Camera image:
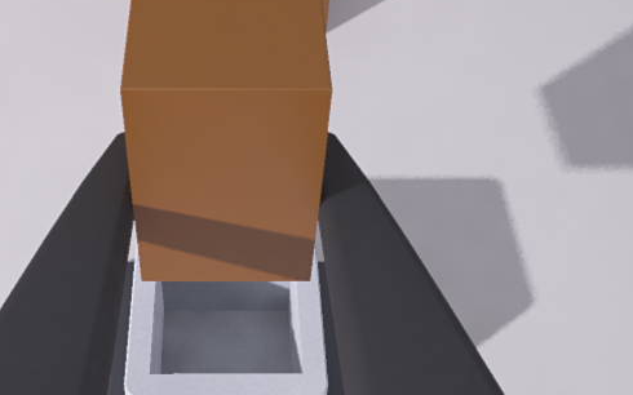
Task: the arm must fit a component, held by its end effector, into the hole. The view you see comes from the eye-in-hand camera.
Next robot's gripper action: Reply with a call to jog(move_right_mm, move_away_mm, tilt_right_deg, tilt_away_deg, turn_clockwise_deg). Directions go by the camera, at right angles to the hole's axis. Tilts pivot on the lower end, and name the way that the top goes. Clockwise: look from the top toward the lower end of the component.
jog(0.0, -0.1, 0, 0, 0)
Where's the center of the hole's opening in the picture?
(226, 304)
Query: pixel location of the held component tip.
(225, 211)
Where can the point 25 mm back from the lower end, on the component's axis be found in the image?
(226, 130)
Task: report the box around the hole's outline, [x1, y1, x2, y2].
[149, 242, 302, 374]
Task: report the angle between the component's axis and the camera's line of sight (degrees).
35.5
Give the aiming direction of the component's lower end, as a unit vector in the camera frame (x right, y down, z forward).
[0.00, 0.75, 0.67]
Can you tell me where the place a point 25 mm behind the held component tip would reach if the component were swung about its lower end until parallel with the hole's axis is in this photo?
(225, 130)
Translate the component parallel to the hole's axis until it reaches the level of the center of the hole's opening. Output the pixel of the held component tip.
(226, 303)
